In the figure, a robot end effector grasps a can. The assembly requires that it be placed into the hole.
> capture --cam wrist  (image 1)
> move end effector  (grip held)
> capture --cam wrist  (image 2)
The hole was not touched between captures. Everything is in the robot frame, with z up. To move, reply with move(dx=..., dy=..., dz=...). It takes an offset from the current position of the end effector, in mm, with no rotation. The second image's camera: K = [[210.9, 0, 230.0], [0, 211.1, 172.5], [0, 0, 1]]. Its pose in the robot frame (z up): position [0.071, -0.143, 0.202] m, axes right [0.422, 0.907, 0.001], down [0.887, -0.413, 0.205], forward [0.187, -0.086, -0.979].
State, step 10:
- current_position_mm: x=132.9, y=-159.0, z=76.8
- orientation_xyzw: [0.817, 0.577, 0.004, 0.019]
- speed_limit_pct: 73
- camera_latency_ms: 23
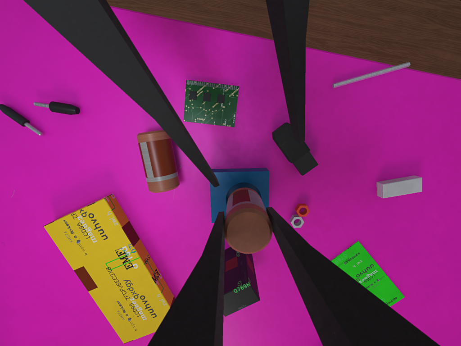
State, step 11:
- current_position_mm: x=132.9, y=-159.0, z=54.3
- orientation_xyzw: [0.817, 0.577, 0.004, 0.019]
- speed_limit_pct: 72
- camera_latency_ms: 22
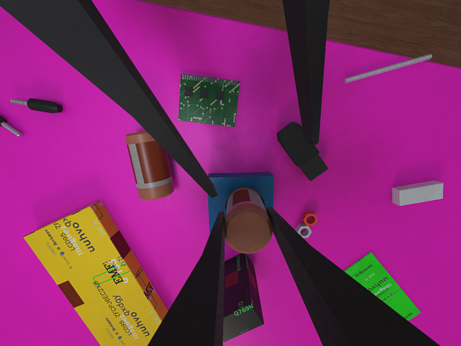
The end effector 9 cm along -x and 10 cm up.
move(dx=-90.0, dy=0.0, dz=100.0)
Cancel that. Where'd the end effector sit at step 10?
x=132.9, y=-159.0, z=76.8
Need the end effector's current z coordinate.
54.3 mm
